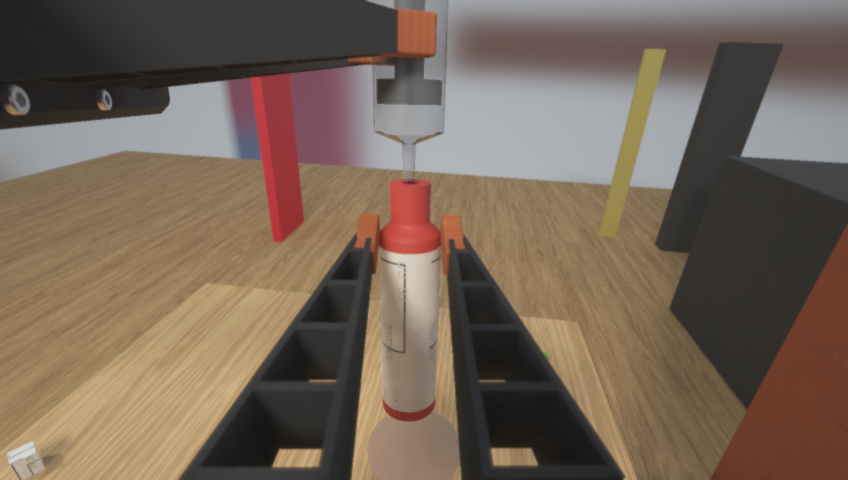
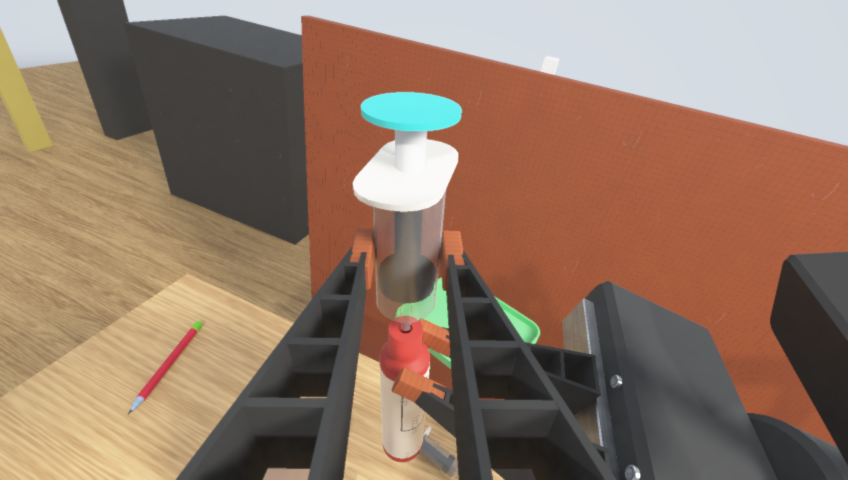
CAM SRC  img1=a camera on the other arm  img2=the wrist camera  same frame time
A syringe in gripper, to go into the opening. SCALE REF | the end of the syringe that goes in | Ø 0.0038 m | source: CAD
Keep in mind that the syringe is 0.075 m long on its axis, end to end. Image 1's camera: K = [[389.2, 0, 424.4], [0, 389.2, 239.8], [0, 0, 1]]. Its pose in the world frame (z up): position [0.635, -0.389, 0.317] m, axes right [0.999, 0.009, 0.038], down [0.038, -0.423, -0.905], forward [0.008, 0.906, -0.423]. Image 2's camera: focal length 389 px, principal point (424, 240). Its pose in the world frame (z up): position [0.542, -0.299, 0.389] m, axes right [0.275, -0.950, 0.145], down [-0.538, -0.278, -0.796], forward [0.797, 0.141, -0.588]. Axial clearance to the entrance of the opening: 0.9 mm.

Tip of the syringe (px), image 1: (408, 179)
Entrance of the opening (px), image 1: (410, 182)
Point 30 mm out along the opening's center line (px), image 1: (411, 68)
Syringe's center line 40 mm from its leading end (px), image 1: (409, 20)
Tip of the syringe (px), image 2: (405, 327)
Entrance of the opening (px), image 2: (405, 328)
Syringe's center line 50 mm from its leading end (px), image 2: (409, 200)
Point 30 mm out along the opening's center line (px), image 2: (407, 260)
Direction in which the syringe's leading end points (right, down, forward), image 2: [-0.05, 0.81, 0.59]
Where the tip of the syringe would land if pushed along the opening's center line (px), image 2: (405, 329)
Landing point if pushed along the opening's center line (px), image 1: (408, 182)
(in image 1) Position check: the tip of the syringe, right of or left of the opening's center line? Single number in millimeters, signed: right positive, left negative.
0
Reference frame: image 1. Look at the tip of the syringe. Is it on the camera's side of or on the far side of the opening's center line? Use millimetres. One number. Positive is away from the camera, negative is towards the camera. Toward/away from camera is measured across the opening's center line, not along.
0
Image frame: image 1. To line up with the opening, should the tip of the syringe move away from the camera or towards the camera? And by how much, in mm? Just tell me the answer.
0 mm
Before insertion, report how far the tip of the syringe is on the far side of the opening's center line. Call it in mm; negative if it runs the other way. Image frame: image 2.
0
